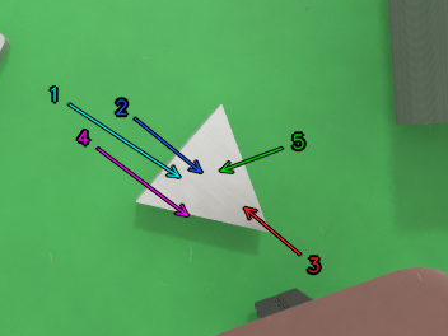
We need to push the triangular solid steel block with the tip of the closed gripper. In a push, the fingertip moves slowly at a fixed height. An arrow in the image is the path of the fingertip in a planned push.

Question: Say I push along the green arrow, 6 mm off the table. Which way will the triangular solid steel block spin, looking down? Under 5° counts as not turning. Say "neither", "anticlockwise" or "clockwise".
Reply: neither
